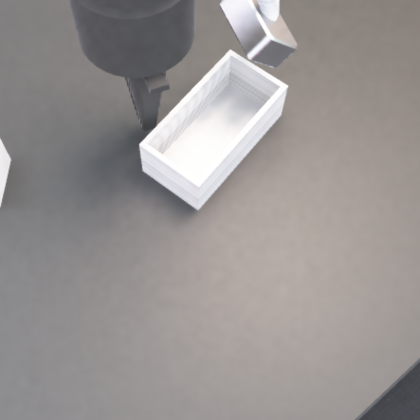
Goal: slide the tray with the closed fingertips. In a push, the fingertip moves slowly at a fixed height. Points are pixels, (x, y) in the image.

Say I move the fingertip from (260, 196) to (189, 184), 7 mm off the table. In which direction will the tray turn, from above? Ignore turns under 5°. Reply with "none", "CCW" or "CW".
CW
